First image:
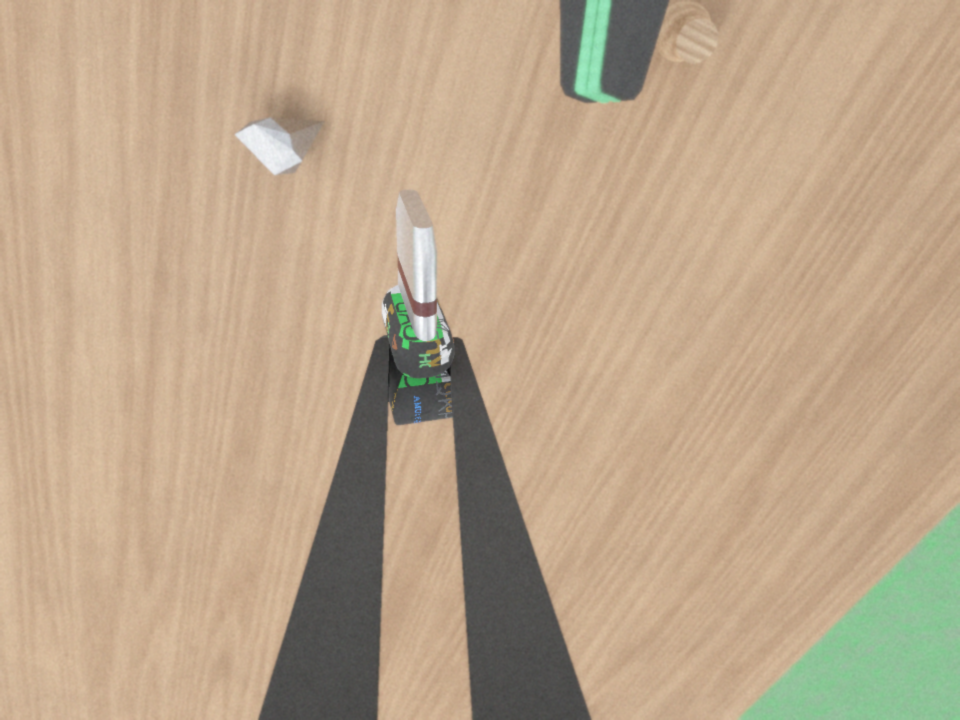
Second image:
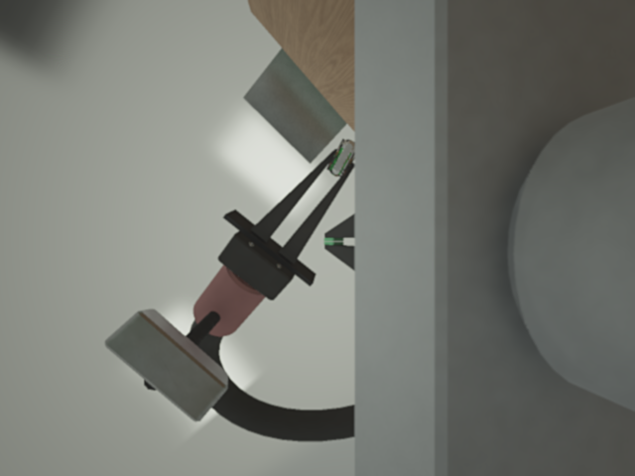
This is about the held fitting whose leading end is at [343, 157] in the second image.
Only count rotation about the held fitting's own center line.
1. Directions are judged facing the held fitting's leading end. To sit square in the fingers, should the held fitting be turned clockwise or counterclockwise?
clockwise
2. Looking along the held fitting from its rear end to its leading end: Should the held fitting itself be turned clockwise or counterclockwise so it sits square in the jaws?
counterclockwise
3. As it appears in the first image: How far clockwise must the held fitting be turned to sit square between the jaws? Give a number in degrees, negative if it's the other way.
11
